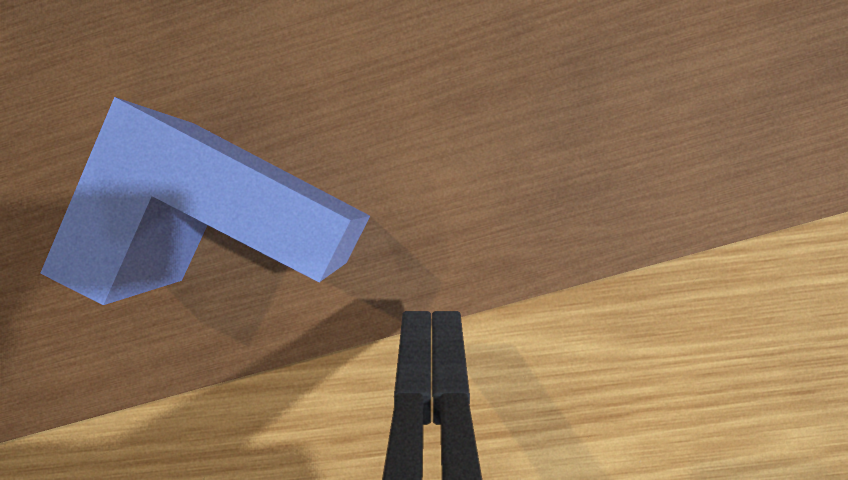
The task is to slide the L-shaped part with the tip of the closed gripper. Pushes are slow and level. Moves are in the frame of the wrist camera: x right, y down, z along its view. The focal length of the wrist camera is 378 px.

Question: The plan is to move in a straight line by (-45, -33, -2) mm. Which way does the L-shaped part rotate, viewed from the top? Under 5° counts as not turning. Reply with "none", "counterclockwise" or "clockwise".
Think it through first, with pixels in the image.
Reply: The push goes from (431, 324) to (282, 214).
In the image, it goes mostly left.
The center of mass is at (213, 205). Projected to the push's height, it's at (198, 205).
The push's line passes above the center of mass.
Pushing left, above the center of mass, turns it counterclockwise.
Answer: counterclockwise
